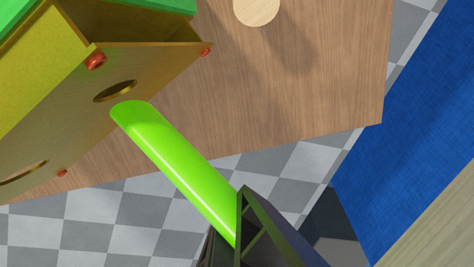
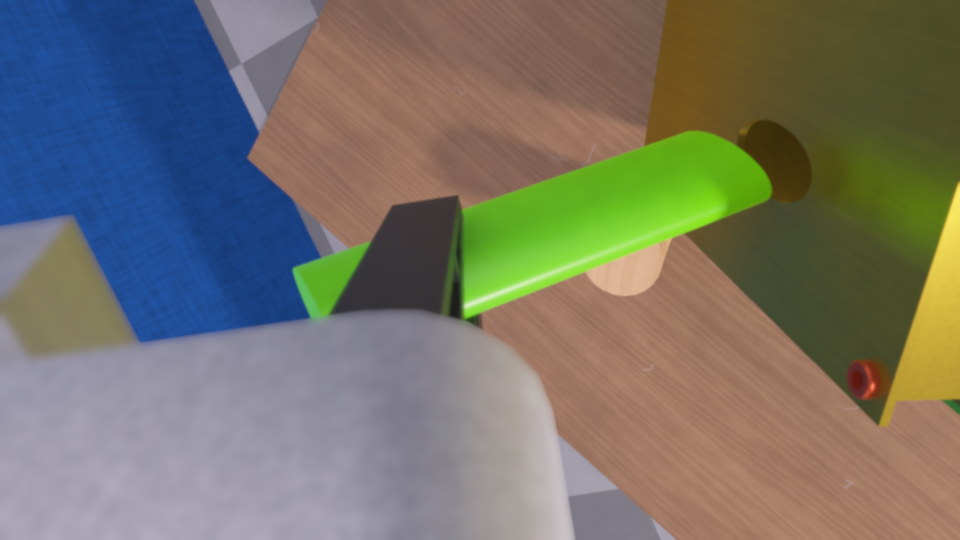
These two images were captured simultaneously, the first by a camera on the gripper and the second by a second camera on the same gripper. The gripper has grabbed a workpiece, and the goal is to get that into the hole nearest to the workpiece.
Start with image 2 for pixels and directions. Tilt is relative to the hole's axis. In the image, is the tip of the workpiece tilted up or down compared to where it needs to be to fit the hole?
up
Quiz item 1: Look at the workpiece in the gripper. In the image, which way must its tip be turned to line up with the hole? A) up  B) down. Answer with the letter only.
B
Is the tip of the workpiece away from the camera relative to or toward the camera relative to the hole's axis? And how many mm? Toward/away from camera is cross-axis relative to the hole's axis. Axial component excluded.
Toward, 1.4 mm
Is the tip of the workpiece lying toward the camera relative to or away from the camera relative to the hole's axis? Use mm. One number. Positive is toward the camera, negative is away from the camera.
1.4
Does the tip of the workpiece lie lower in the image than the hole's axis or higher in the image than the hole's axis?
Lower
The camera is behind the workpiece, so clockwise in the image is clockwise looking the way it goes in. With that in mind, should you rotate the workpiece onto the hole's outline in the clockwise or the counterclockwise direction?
Rotate it in the counterclockwise direction.
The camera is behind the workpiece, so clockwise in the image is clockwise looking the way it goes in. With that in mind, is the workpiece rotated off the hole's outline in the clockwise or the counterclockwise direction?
It's rotated off in the clockwise direction.
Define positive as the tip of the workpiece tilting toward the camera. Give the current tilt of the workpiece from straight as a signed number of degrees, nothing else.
-11.0
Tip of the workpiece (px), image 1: (133, 111)
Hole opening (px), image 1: (116, 90)
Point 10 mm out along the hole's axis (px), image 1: (131, 110)
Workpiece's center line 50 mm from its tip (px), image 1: (216, 198)
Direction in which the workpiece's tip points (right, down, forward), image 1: [-0.70, -0.66, 0.28]
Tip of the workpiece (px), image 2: (721, 165)
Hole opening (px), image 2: (771, 159)
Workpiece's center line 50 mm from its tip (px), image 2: (497, 247)
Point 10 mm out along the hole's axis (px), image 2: (725, 158)
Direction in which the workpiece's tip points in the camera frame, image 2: [0.90, -0.33, 0.29]
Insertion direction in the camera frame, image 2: [0.99, 0.00, 0.17]
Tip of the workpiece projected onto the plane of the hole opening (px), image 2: (774, 167)
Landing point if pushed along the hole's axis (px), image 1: (116, 89)
